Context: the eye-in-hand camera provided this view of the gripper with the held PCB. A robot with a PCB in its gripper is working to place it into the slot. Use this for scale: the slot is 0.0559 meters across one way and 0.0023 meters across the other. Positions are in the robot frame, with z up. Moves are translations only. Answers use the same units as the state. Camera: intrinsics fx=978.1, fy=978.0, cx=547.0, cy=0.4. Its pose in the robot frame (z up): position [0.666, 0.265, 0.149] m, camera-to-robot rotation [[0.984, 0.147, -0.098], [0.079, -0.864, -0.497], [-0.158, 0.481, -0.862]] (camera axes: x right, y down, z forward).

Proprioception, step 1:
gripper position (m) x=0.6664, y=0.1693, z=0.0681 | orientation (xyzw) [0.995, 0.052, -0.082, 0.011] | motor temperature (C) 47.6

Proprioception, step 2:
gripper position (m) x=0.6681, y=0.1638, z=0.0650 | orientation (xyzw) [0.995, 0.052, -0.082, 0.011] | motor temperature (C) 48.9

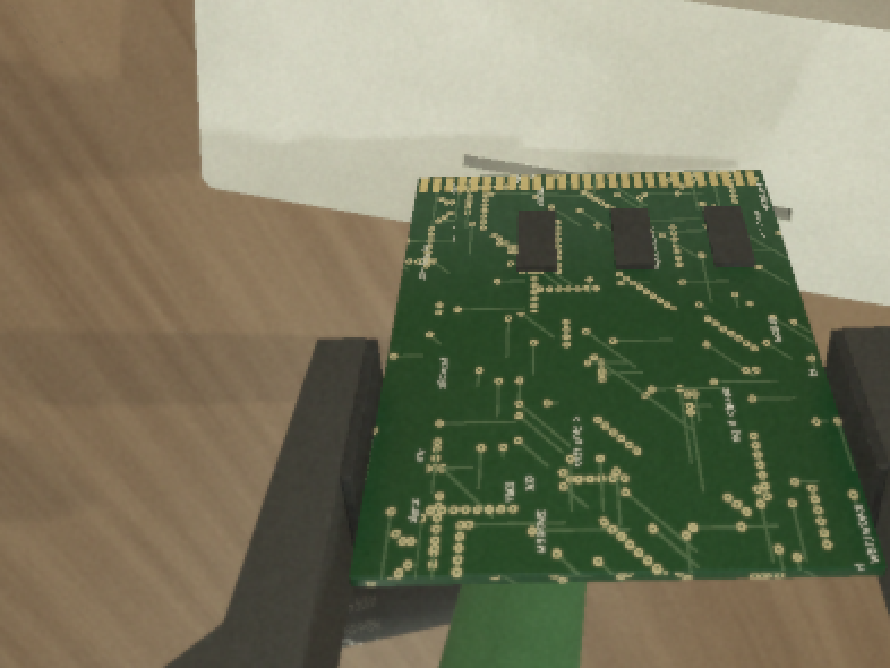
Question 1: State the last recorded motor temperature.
48.9 C
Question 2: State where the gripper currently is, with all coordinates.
x=0.6681, y=0.1638, z=0.0650
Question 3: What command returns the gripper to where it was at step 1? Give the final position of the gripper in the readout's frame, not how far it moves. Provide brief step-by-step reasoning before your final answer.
Now at x=0.6681, y=0.1638, z=0.0650
Move by x=-0.0017, y=0.0055, z=0.0031
x: 0.6681 - 0.0017 = 0.6664
y: 0.1638 + 0.0055 = 0.1693
z: 0.0650 + 0.0031 = 0.0681
Answer: x=0.6664, y=0.1693, z=0.0681
